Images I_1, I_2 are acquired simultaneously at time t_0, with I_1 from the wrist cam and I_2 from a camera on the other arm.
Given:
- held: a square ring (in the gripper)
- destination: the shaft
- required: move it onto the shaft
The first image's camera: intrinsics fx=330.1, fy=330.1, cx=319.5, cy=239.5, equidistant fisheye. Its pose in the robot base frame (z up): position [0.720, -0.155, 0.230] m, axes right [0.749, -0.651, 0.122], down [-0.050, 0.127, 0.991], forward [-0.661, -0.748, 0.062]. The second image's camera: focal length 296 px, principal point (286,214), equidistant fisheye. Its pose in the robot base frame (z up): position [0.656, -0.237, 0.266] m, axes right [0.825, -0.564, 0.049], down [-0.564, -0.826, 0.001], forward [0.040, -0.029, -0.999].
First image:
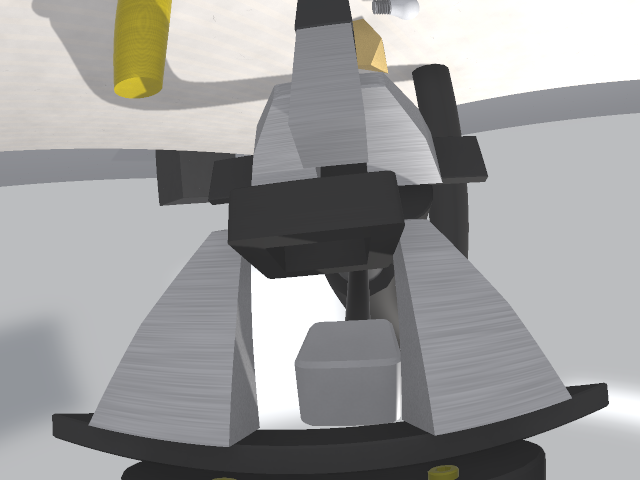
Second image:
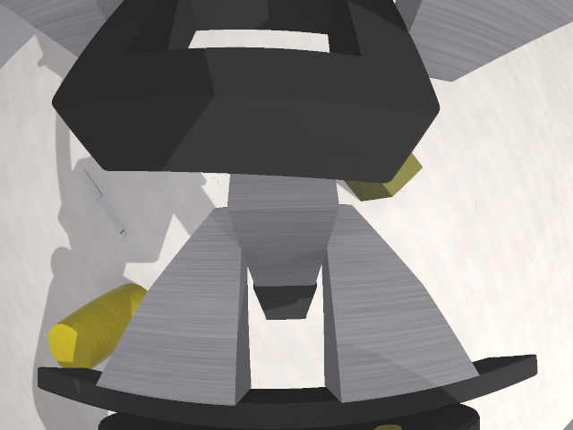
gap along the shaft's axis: 22.3 mm
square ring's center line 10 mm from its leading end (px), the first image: (321,250)
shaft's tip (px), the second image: (282,163)
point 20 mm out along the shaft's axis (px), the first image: (333,203)
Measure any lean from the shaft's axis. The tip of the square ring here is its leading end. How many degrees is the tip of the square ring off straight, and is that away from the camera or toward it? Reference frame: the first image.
6°, toward the camera
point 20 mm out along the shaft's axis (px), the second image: (280,80)
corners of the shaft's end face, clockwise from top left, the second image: (235,129), (327,127), (339,207), (226,209)
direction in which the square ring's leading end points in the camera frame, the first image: [-0.08, -0.94, 0.33]
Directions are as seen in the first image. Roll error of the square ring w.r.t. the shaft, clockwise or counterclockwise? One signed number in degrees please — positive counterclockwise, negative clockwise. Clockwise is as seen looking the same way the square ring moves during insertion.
-3
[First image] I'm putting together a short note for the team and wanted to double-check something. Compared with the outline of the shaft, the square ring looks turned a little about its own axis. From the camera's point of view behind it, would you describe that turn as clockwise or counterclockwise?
Clockwise
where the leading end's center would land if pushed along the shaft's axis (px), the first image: (318,145)
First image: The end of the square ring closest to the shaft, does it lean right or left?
It leans left.
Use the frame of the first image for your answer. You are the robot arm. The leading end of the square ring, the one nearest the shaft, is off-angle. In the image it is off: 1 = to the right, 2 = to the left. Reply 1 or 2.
2
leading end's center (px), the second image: (253,69)
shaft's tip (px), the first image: (331,143)
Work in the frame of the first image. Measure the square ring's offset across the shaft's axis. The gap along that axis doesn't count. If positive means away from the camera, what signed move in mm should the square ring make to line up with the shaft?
-0.7 mm
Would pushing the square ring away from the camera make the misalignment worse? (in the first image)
Yes
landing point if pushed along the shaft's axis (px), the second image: (263,165)
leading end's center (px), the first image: (318,212)
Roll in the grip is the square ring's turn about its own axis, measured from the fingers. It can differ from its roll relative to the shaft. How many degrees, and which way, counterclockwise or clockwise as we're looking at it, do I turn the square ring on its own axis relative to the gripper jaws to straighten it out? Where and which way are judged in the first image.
5 degrees clockwise
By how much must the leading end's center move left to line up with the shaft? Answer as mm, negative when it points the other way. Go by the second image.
-3.8
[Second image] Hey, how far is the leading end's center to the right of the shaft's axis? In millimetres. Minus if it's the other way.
-3.8
